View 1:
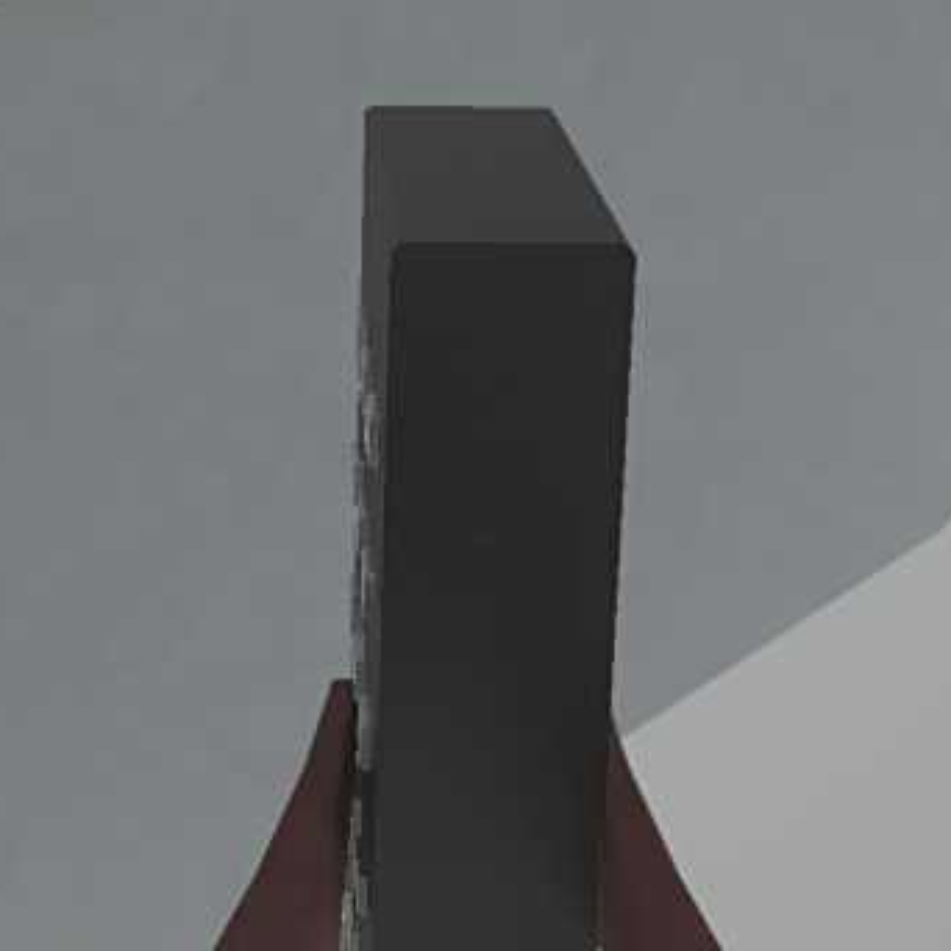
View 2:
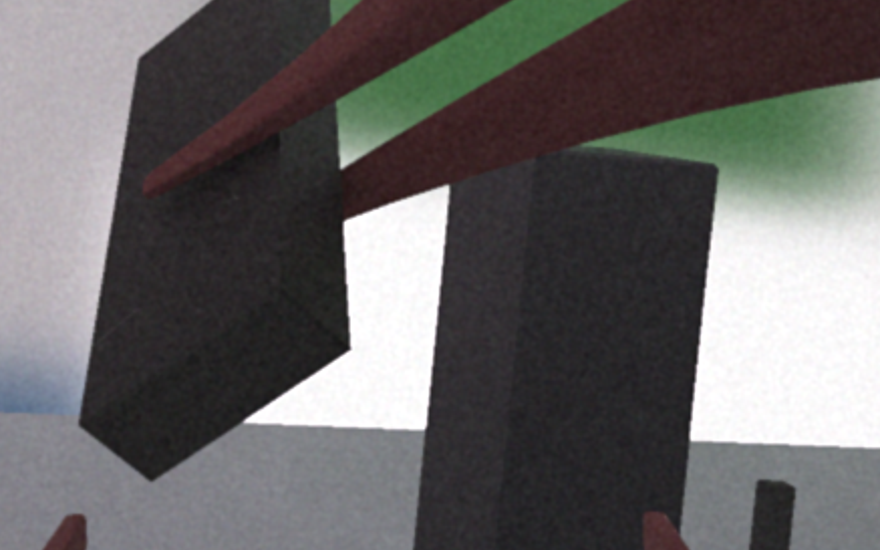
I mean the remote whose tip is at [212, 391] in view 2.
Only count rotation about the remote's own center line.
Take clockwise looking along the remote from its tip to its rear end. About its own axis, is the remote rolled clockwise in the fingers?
no

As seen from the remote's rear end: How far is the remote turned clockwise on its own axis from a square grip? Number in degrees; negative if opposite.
5

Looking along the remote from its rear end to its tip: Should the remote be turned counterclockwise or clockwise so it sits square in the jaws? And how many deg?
counterclockwise, 5°
